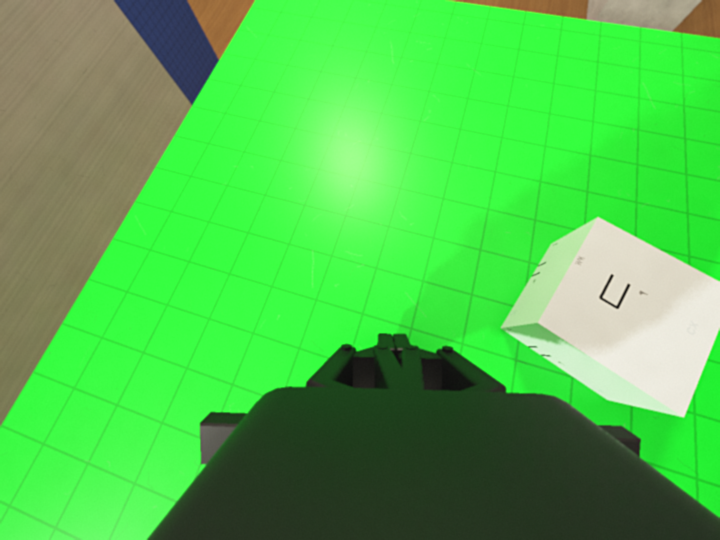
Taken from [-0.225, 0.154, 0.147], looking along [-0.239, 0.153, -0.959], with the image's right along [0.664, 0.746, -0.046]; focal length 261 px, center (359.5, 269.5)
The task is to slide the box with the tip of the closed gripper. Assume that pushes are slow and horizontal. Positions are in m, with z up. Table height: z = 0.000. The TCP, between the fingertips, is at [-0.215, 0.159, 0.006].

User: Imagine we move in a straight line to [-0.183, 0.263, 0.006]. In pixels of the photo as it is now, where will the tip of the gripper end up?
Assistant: [572, 268]

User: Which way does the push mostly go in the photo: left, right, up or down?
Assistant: right

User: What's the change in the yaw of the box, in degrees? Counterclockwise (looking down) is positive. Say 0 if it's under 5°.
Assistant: -45
